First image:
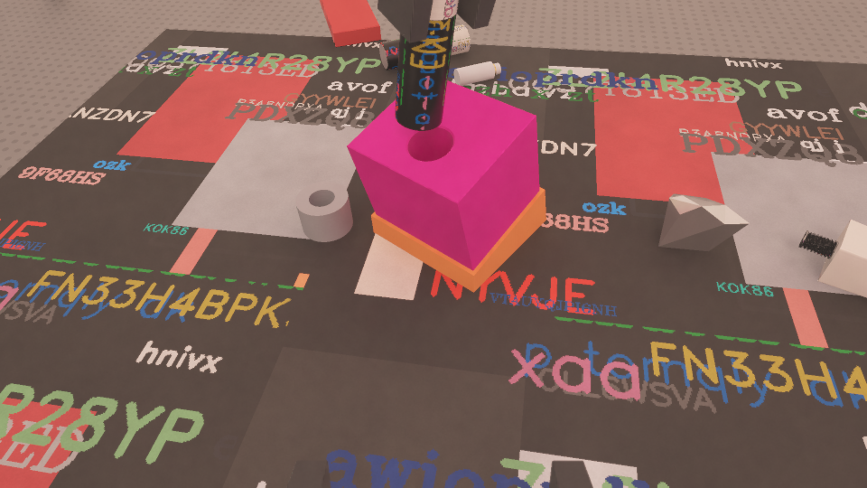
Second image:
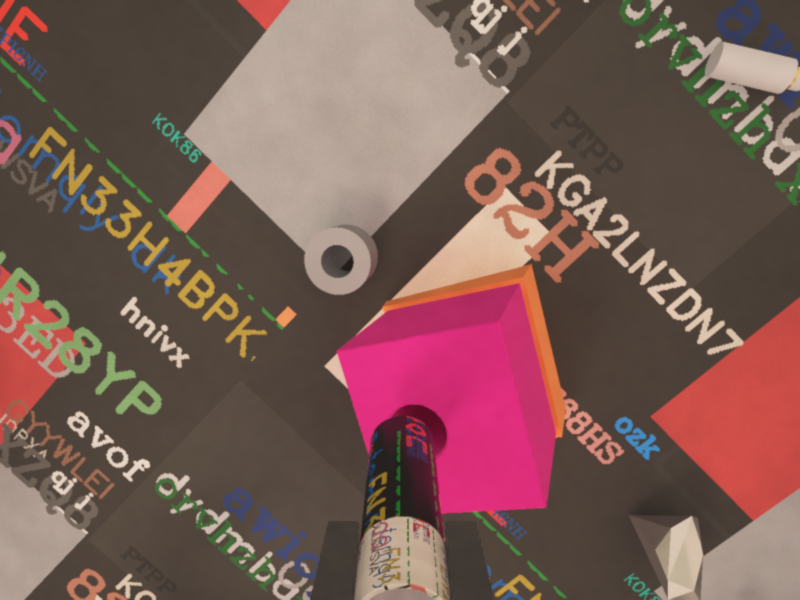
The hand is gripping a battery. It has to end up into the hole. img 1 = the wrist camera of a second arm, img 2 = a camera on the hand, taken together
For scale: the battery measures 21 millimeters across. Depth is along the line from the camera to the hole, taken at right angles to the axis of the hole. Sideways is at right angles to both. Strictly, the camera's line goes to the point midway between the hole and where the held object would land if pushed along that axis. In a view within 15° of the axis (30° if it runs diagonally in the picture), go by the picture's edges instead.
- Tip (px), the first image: (418, 117)
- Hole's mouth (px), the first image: (430, 142)
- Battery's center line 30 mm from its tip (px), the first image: (424, 54)
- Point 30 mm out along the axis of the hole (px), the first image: (416, 91)
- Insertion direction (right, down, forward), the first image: [0.17, 0.56, 0.81]
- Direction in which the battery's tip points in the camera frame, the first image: [-0.11, 0.69, 0.72]
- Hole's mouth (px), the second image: (417, 433)
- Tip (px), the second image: (402, 443)
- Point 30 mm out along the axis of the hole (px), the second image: (388, 479)
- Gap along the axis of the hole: 13.9 mm
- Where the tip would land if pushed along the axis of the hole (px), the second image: (414, 424)
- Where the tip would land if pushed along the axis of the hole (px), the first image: (424, 139)
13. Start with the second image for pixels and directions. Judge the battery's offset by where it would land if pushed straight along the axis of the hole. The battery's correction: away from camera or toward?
Away from the camera.
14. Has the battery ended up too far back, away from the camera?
No
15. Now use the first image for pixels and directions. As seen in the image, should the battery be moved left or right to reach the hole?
Right
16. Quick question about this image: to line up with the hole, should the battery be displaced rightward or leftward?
It should be displaced rightward.
